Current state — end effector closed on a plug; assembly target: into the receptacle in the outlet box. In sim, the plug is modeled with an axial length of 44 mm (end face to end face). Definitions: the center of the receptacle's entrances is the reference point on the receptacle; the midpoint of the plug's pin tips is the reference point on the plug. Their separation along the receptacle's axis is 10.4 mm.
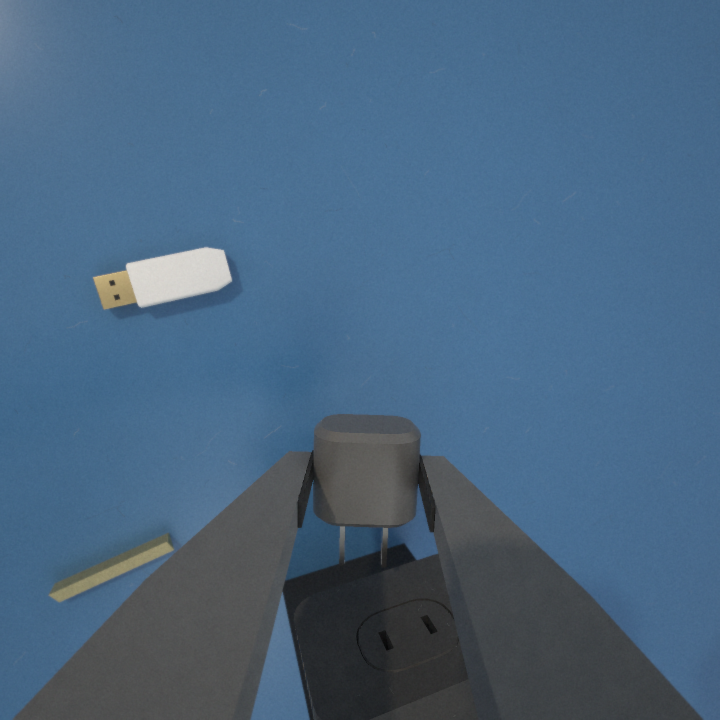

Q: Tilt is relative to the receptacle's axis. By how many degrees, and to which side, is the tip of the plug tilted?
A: 10° to the left
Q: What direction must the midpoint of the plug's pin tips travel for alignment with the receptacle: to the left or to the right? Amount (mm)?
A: right, 9.6 mm
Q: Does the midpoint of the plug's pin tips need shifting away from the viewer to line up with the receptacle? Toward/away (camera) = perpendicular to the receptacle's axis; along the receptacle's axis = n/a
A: no
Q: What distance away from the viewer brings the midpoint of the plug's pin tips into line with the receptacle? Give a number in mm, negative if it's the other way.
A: -19.3
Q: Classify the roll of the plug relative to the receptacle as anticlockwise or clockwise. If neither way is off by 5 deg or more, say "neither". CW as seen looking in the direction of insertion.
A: clockwise
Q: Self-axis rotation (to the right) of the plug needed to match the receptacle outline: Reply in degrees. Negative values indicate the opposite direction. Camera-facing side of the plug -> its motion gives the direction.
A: 17
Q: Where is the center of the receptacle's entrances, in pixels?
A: (407, 632)
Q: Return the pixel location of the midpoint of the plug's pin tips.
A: (362, 561)
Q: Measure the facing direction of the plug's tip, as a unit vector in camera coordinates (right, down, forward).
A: [-0.03, 0.98, 0.20]
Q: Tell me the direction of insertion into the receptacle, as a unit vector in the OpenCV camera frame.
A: [0.15, 0.97, 0.20]
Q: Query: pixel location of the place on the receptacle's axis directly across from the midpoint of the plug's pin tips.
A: (402, 598)
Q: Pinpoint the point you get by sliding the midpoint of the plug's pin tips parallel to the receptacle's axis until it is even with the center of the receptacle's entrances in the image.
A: (367, 590)
